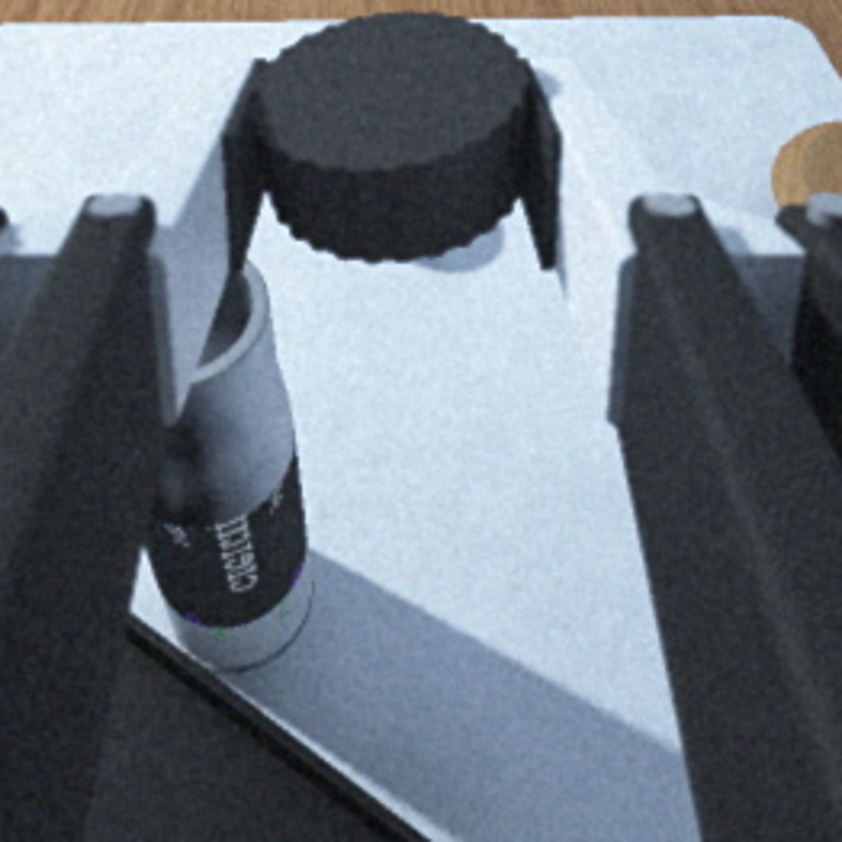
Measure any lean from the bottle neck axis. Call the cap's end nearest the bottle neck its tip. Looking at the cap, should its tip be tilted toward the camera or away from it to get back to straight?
away

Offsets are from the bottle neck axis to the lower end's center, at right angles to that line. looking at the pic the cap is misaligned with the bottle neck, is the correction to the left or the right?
to the left

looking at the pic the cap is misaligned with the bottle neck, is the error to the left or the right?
to the right

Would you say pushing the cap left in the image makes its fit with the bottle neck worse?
No

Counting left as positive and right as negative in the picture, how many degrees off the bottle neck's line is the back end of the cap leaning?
5.6°

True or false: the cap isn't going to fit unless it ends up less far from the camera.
False

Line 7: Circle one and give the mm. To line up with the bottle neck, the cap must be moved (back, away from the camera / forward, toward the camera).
Back, away from the camera, 15.7 mm
